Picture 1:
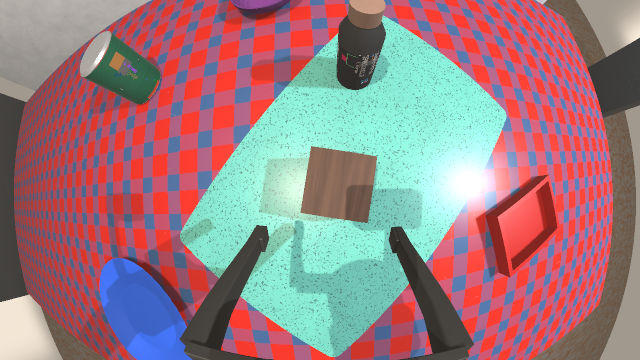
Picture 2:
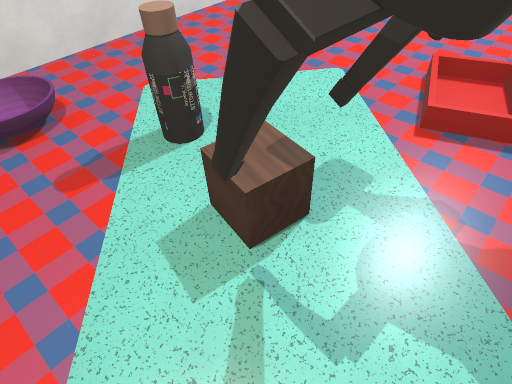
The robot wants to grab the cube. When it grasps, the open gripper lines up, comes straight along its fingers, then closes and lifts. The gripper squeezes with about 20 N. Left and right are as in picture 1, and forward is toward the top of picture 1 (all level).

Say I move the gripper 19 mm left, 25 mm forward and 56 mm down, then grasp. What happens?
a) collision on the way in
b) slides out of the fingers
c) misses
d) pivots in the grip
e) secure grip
a

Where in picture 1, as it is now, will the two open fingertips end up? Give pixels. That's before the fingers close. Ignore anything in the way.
(264, 195) and (353, 196)

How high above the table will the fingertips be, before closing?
39 mm

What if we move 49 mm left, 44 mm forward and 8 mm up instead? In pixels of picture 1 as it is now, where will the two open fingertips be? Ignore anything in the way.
(201, 168) and (317, 167)

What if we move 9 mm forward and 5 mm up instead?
(266, 219) and (392, 220)

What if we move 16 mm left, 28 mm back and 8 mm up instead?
(245, 273) and (367, 278)

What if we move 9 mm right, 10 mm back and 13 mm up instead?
(277, 252) and (408, 252)

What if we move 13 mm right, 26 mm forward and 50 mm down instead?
(297, 194) and (389, 194)

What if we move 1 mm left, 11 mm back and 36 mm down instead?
(278, 238) and (377, 239)

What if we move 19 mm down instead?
(274, 228) and (383, 229)

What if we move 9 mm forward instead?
(268, 219) and (389, 220)
